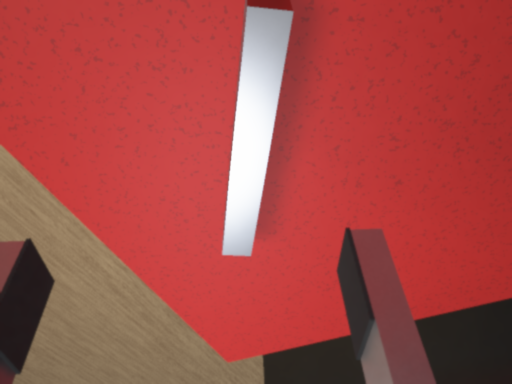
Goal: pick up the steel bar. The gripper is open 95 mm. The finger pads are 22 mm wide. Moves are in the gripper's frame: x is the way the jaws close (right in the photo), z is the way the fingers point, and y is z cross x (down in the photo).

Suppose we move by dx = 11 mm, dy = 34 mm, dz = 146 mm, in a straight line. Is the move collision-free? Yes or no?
Yes

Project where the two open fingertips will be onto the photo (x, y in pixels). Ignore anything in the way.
(156, 107) and (306, 103)

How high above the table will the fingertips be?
33 mm

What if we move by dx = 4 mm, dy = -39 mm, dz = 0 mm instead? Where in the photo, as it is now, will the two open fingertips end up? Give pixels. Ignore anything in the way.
(5, 165) and (374, 154)

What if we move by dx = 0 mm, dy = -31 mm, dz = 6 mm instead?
(12, 172) and (350, 162)

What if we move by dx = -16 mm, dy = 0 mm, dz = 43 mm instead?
(39, 173) and (281, 166)

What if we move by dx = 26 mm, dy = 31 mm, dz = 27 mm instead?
(154, 253) and (379, 245)
